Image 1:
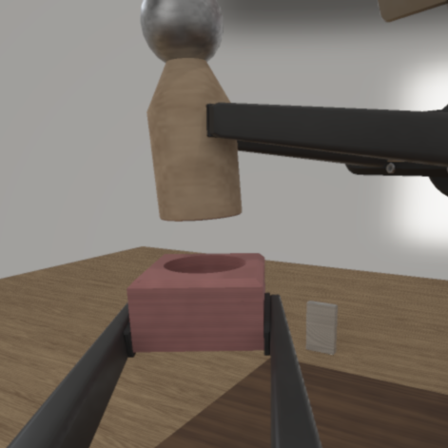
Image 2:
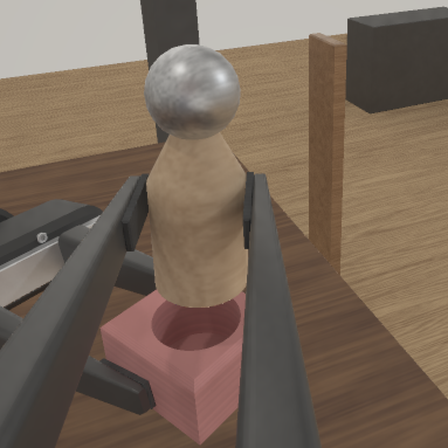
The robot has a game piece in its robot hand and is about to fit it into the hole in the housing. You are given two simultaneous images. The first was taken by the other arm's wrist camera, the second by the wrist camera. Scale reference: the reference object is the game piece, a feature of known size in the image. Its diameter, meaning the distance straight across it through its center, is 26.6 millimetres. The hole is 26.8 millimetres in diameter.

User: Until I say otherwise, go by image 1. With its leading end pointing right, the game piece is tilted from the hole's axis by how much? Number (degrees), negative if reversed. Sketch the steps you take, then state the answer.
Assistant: Leading end at [201, 215]
50 mm back along its center line: [184, 46]
If it were straight, that would be at [192, 45]
The difference has a component of 7.5 px left
At about 3.44 px/mm, that's 7.5 / 3.44 = 2.2 mm
Its rear end leans asin(2.2 / 50) = 3° that way, so its leading end points right
Final answer: 3
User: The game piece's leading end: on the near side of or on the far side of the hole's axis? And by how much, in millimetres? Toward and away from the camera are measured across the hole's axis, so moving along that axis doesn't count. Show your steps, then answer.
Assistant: Image 1: leading end at [201, 215], hole at [205, 263]
Image 2: leading end at [202, 279], hole at [196, 317]
Let g be the gap along the axis, d the offset away from image 1's camera, and s the offset to the right in image 1
s ≈ -0.4 mm
In image 1 it looks 15.5 mm out along the axis: 0.98 g + 0.22 d = 15.5
In image 2 it looks 2.8 mm across the axis (right is positive): 0.76 d - 0.65 s = 2.8
Solving: g = 15.1 mm, d = 3.3 mm
Final answer: far side, 3.3 mm
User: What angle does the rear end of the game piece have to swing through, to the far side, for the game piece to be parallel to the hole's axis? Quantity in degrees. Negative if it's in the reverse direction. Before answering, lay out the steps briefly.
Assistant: If it were straight, the game piece would be seen about 83° from end-on
It's seen about 84° from end-on
Its rear end leans 84 - 83 = 1° to the far side, so its leading end points to the near side
Final answer: -1
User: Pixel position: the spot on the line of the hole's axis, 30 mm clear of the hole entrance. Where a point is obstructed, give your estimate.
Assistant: [200, 168]
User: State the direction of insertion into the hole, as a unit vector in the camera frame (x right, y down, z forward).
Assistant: [0.01, 0.96, 0.27]
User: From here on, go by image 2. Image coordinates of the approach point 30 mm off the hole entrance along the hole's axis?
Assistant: [187, 233]
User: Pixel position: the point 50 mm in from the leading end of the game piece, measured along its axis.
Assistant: [193, 114]
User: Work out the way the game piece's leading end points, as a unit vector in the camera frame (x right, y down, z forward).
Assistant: [0.00, 0.92, 0.38]
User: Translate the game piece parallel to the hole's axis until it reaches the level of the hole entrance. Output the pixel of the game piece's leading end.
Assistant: [206, 320]
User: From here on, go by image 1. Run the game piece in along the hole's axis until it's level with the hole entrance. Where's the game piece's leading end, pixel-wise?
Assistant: [204, 261]
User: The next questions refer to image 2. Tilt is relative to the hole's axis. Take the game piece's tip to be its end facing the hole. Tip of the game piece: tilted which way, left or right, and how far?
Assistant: 2° to the left
